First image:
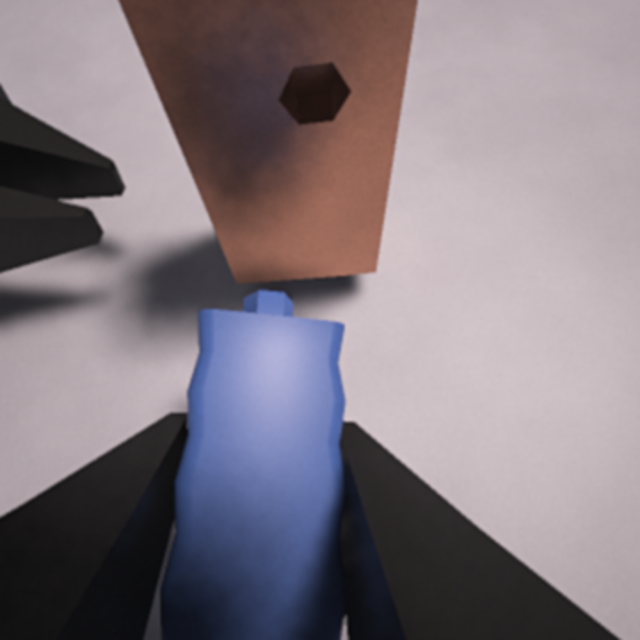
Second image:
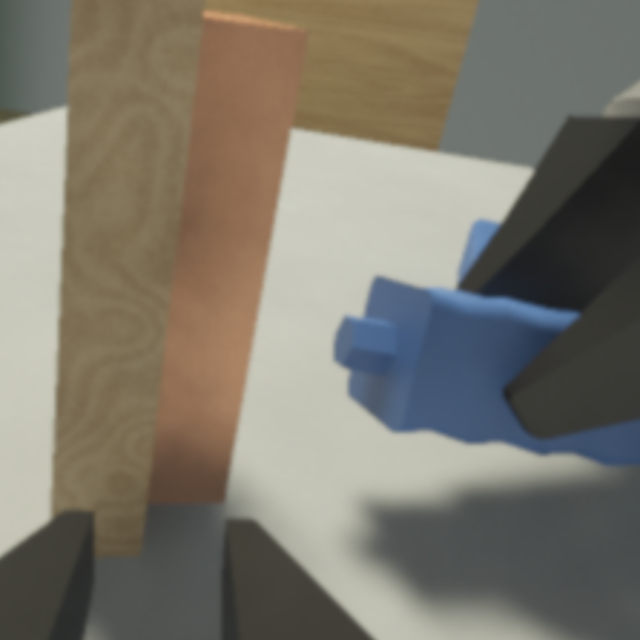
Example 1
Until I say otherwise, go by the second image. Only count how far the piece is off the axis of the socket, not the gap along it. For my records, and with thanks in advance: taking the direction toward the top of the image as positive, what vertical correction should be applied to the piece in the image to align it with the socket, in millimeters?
+32.6 mm
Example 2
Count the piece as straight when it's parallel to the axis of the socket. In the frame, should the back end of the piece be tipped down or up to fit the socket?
up
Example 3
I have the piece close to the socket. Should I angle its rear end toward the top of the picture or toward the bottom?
Top
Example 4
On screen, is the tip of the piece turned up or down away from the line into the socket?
up
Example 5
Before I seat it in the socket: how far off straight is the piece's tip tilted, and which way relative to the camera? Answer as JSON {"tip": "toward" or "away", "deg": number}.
{"tip": "away", "deg": 3}
